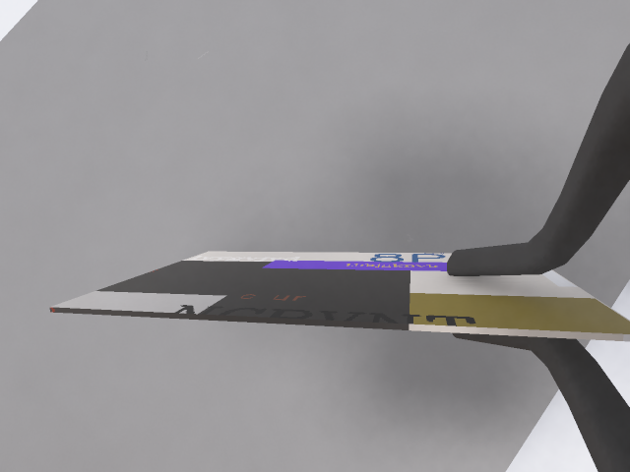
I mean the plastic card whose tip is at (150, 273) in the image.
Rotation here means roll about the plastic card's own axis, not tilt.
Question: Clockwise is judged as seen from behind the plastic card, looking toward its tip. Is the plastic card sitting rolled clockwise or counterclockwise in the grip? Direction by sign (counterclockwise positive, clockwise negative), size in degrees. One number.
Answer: 15.4
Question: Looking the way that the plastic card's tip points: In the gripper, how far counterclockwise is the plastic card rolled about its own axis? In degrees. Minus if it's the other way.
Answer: 15.4
